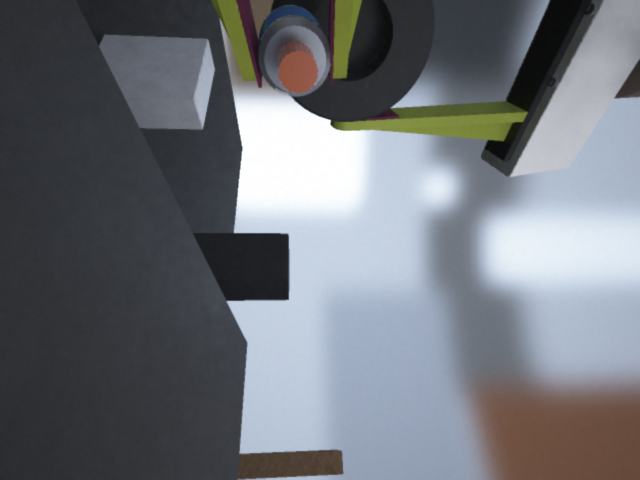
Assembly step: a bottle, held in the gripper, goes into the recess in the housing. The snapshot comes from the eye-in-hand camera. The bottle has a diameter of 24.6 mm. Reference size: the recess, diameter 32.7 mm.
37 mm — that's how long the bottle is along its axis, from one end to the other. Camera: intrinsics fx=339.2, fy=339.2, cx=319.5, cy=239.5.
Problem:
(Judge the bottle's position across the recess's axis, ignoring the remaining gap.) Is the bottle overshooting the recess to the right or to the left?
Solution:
left
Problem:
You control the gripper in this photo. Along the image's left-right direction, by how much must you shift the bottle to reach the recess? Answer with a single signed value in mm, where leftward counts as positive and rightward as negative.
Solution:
-23.5 mm
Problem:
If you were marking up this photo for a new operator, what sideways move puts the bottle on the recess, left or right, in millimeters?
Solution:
Right, 23.5 mm
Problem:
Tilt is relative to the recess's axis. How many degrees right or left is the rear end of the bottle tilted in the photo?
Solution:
6.3° right.
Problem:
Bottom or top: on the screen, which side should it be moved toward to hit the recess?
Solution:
top
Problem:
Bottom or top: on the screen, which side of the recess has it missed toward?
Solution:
bottom
